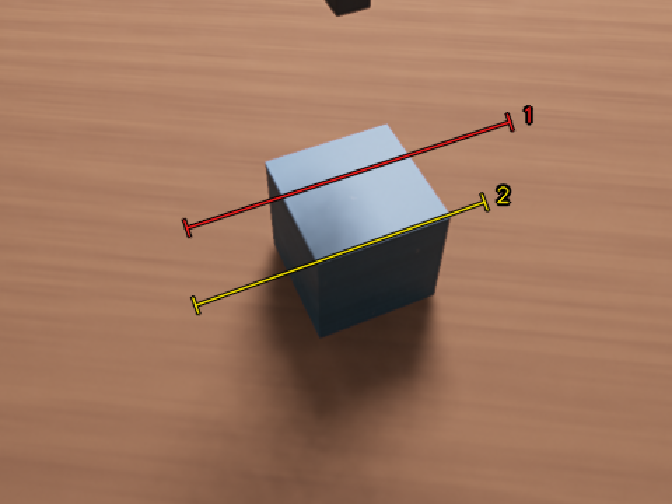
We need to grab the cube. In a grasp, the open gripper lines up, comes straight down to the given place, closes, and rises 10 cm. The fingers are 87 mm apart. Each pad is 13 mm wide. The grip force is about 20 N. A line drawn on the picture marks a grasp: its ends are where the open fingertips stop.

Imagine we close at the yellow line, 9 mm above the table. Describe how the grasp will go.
It's held firmly, and lifts cleanly.
